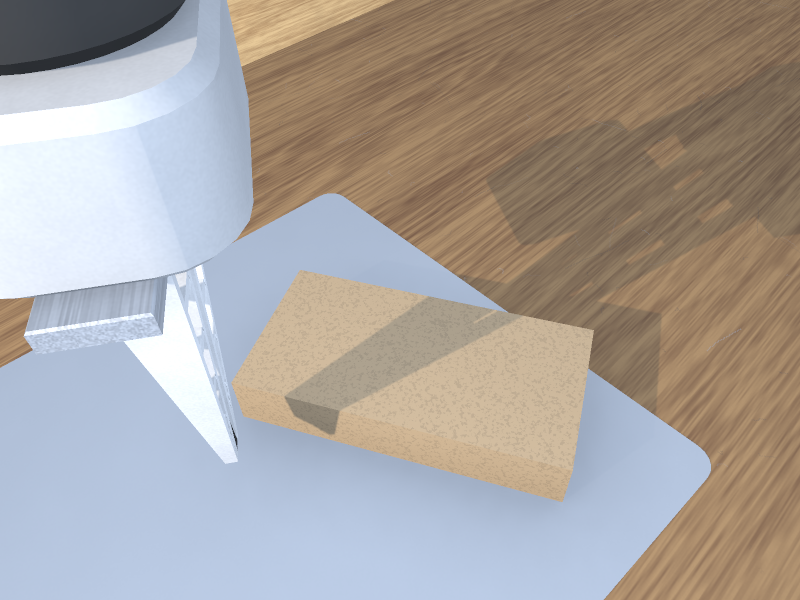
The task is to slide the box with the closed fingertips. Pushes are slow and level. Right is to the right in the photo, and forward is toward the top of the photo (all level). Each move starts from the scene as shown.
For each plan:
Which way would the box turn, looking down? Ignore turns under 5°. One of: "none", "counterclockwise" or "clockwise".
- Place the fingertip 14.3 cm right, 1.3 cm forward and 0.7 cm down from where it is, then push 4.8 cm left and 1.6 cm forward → none
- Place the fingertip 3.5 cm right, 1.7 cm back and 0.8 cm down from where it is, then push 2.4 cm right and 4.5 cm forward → none
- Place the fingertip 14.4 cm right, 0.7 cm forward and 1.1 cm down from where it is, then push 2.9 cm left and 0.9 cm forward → none
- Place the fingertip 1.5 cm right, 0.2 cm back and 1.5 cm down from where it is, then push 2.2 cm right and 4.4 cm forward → clockwise
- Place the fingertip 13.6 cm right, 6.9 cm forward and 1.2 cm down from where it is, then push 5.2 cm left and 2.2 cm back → clockwise
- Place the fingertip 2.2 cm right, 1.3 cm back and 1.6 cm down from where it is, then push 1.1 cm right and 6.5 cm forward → clockwise
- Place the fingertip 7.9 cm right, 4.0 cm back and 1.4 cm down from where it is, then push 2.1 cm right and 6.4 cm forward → counterclockwise
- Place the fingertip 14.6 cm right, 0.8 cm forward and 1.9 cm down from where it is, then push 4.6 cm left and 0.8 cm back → clockwise
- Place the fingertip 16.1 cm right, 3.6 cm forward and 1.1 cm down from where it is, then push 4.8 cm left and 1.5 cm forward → counterclockwise
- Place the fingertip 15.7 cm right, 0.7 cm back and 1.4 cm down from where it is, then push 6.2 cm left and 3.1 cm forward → none
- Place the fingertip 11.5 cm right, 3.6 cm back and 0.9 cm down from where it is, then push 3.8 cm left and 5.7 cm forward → counterclockwise
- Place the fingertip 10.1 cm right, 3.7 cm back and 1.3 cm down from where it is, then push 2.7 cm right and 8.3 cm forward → counterclockwise
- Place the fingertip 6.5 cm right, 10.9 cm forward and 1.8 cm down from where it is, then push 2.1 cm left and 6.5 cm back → counterclockwise
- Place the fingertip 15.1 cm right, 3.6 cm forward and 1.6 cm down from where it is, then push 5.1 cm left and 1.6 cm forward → counterclockwise
